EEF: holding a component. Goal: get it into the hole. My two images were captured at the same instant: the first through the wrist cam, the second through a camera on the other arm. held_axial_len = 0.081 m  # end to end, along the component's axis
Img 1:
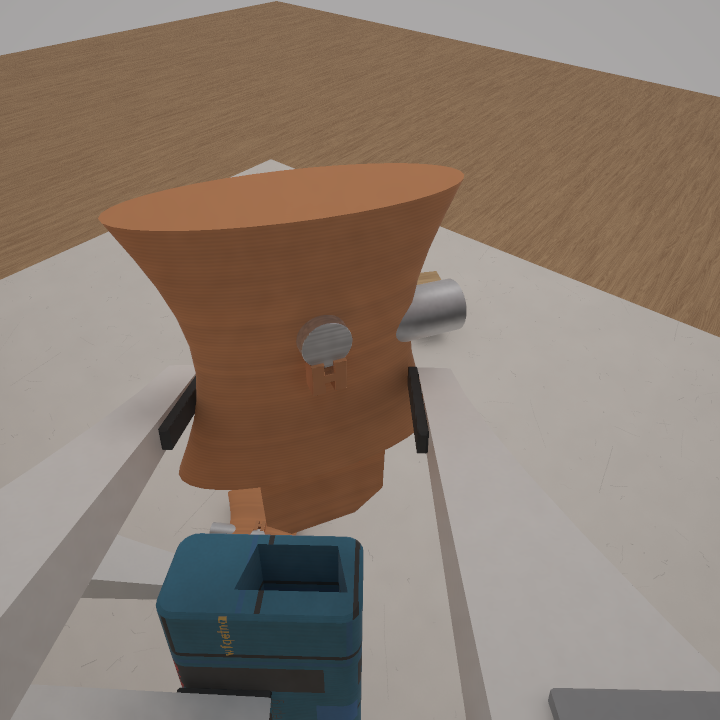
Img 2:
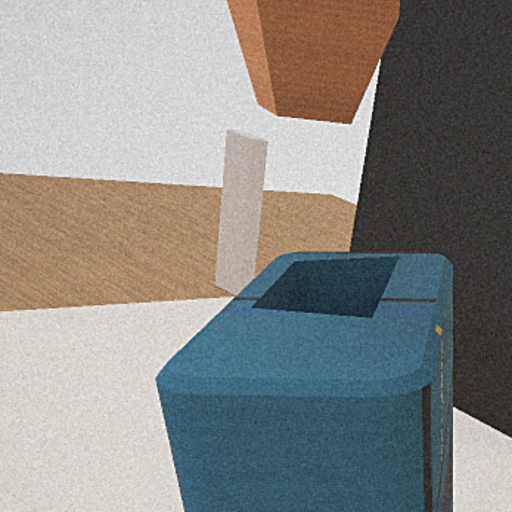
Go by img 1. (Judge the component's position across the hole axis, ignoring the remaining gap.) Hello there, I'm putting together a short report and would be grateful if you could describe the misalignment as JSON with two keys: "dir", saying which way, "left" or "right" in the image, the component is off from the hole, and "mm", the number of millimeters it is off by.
{"dir": "right", "mm": 7}

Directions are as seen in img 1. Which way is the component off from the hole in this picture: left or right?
right

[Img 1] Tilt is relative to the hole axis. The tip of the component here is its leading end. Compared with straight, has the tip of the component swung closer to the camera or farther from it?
farther

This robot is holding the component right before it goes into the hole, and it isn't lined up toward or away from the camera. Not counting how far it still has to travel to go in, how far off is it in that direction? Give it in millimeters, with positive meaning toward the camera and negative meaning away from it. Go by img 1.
-2 mm

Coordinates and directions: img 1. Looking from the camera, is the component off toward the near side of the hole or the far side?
Far side

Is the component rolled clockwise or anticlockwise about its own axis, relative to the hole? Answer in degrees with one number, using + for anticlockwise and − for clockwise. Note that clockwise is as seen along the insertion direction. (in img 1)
24

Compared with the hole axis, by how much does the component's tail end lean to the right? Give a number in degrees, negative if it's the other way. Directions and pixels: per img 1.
-1
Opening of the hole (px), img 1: (294, 566)
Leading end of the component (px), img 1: (318, 510)
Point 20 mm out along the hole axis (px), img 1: (289, 514)
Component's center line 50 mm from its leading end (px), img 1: (309, 353)
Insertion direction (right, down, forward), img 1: [-0.01, 0.86, 0.52]
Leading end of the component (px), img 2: (300, 113)
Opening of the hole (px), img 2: (331, 282)
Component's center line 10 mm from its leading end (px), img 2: (301, 12)
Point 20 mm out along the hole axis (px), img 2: (315, 97)
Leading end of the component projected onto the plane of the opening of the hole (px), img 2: (315, 269)
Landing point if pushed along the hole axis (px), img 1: (321, 556)
